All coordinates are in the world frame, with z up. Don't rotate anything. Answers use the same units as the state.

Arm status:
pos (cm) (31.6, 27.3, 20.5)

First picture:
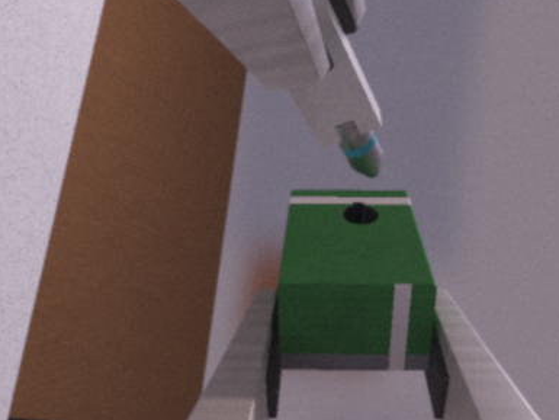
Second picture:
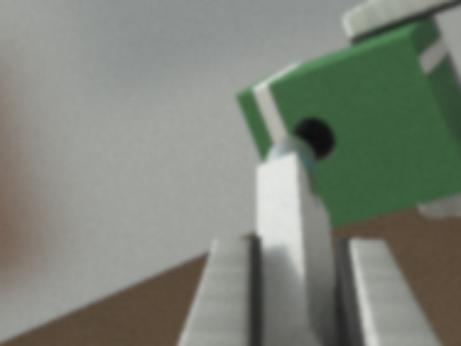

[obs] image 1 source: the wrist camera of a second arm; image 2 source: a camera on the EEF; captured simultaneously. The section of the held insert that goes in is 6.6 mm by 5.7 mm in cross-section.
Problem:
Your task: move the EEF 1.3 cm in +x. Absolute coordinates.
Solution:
(32.9, 27.3, 20.5)
